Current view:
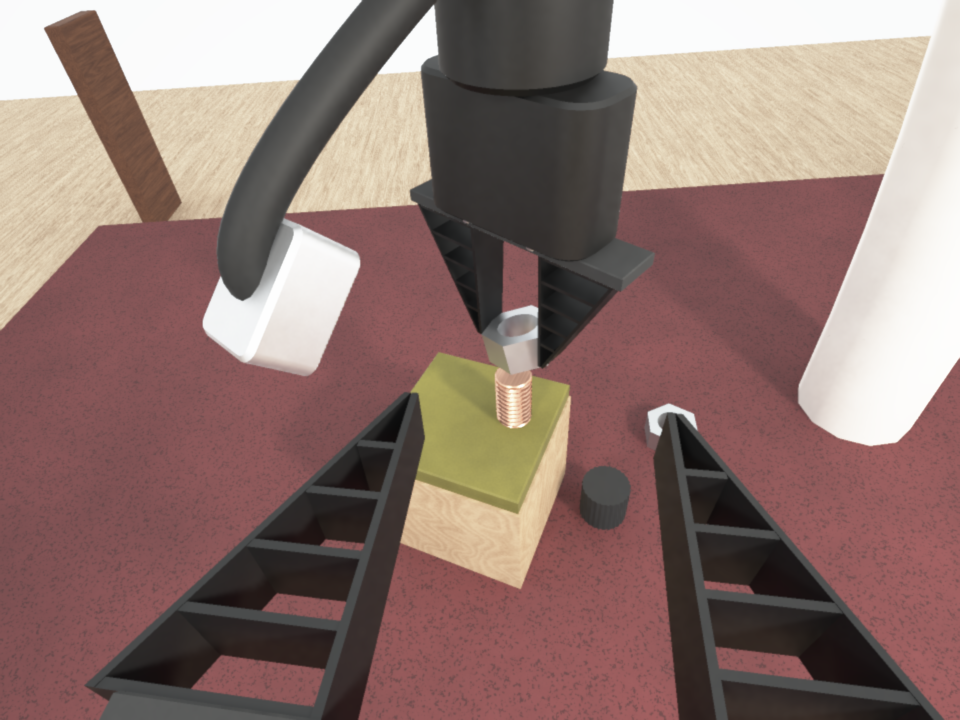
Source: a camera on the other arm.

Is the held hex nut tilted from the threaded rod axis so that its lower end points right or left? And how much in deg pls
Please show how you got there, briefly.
Lower end at (525,353)
10 mm back along its center line: (520,336)
If it were straight, that would be at (524,338)
The difference has a component of 4.1 px left
At about 2.01 px/mm, that's 4.1 / 2.01 = 2.0 mm
Its upper end leans asin(2.0 / 10) = 12° that way, so its lower end points right
Final answer: right, 12°

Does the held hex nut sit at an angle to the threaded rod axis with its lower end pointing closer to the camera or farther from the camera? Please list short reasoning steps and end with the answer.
Lower end at (525,353)
10 mm back along its center line: (520,336)
If it were straight, that would be at (524,338)
The difference has a component of 1.8 px farther from the camera
At about 1.3 px/mm, that's 1.8 / 1.3 = 1.4 mm
Its upper end leans asin(1.4 / 10) = 8° that way, so its lower end points closer to the camera
Final answer: closer
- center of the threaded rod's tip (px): (513,374)
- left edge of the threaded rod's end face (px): (496,374)
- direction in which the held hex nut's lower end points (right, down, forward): [0.25, 0.80, 0.54]
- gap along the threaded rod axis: 13.8 mm
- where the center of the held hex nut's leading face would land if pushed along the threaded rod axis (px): (525,372)
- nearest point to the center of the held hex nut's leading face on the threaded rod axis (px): (512,354)
